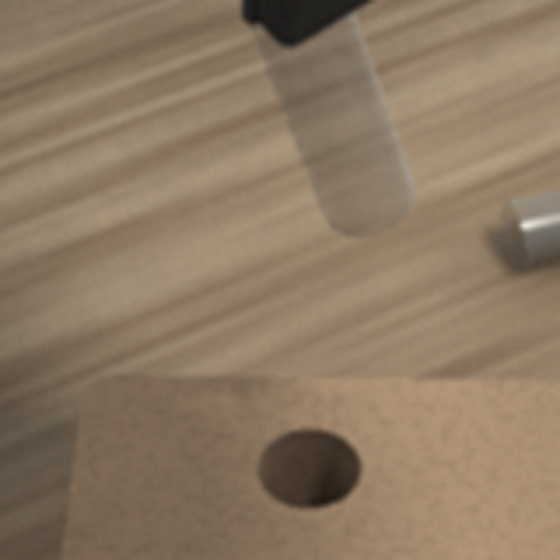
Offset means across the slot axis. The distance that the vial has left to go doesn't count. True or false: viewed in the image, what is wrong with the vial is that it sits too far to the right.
True

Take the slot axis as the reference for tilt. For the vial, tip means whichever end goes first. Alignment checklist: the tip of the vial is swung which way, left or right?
right

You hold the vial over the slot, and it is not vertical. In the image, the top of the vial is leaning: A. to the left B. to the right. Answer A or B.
A

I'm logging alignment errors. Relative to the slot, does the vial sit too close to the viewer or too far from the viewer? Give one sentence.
It sits too far from the viewer.
